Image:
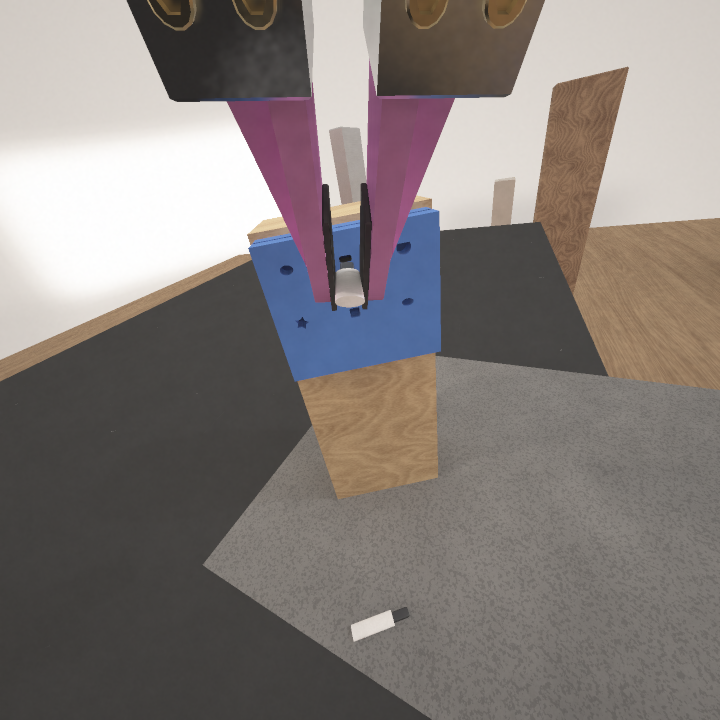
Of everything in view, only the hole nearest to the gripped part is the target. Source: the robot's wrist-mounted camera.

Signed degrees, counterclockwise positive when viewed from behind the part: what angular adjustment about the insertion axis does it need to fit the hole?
+8
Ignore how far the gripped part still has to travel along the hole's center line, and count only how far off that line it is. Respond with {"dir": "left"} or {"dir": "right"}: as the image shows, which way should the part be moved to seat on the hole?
{"dir": "right"}
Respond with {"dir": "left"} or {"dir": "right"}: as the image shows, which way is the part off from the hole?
{"dir": "left"}
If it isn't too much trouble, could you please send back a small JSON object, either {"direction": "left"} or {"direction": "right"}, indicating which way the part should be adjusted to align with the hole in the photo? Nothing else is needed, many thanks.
{"direction": "right"}
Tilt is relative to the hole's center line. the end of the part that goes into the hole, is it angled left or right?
right
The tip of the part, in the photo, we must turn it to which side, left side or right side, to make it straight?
left
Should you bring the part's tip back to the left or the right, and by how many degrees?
The left, 4°
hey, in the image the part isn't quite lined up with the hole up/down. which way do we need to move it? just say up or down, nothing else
down
